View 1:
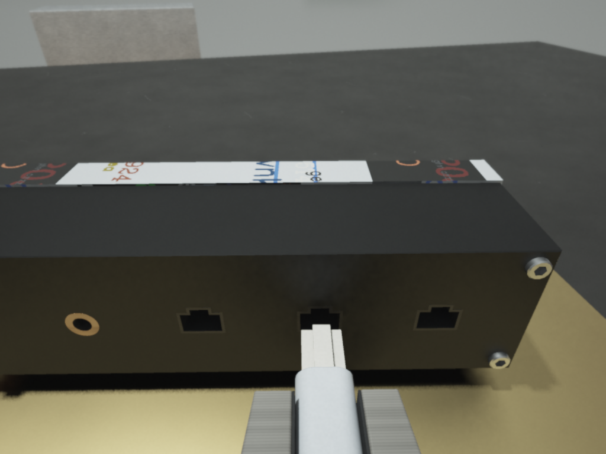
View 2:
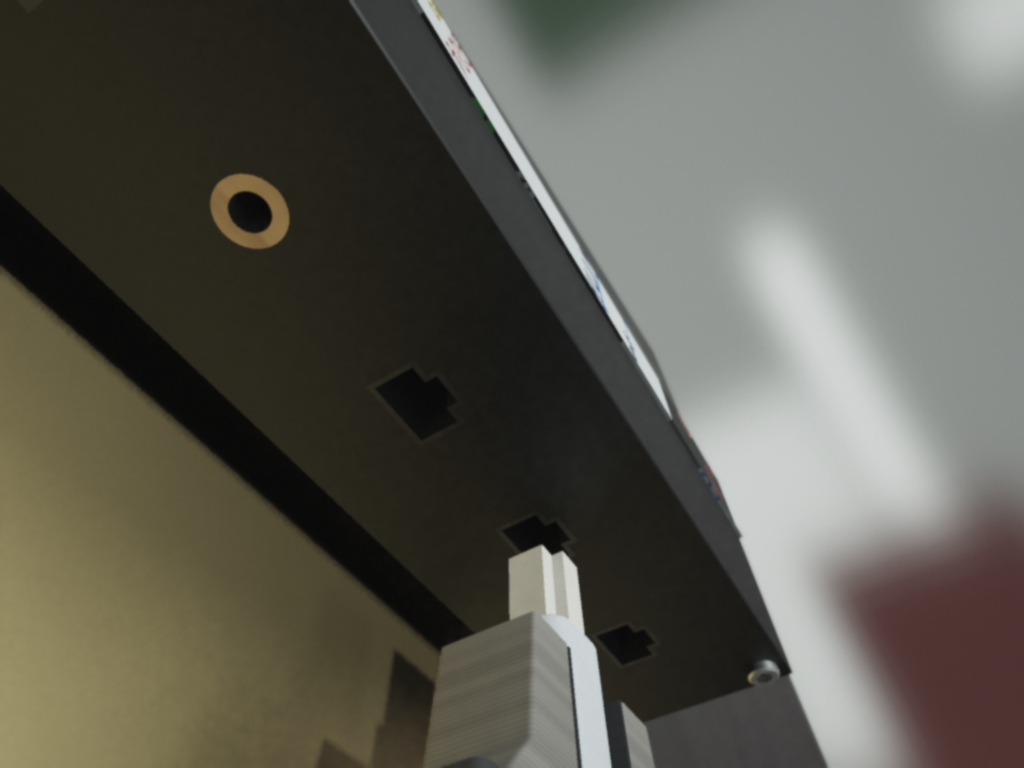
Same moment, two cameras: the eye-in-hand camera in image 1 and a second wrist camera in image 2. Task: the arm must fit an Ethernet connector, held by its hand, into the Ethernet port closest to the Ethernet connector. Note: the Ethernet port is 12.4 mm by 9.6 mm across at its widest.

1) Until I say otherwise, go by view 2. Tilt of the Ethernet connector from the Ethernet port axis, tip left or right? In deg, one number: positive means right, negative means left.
0.1

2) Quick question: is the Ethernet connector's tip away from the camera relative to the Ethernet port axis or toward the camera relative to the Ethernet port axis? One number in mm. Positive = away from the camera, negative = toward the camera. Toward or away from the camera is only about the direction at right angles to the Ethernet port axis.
-0.5

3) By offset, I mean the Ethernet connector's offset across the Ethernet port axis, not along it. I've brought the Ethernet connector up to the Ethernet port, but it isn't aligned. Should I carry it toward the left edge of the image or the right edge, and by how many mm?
The left edge, 0.9 mm

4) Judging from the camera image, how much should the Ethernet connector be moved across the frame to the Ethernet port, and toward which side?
0.9 mm toward the left
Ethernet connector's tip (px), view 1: x=320, y=336
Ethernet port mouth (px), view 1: x=319, y=321
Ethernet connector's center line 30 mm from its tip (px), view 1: x=327, y=436
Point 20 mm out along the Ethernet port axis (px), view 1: x=323, y=376
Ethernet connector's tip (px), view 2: x=542, y=569
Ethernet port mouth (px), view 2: x=535, y=542
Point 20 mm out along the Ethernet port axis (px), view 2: x=541, y=635
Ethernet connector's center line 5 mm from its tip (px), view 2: x=543, y=592
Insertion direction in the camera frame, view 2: [-0.01, -0.56, 0.83]
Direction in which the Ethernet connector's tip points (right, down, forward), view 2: [-0.01, -0.56, 0.83]
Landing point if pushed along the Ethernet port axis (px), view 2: x=540, y=540
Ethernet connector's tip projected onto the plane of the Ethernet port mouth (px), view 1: x=319, y=319
